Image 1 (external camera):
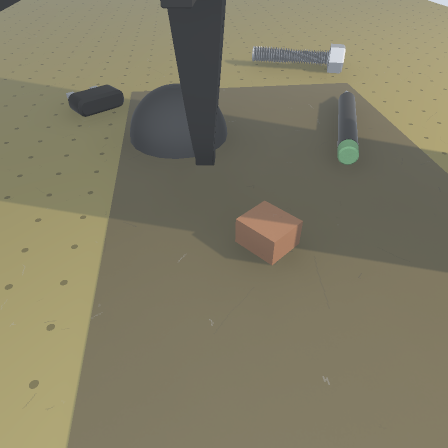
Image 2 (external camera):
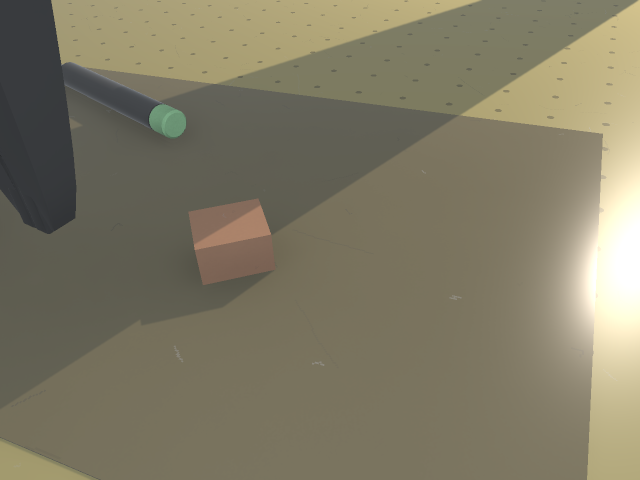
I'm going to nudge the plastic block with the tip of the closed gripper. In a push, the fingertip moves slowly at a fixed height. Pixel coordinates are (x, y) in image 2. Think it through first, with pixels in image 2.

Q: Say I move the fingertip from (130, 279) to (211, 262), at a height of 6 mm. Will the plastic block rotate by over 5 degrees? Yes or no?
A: Center of mass: (231, 240)
Looking along the push, its line passes 8 mm right of the center of mass.
Pushing on the right turns it counterclockwise.
Answer: Yes
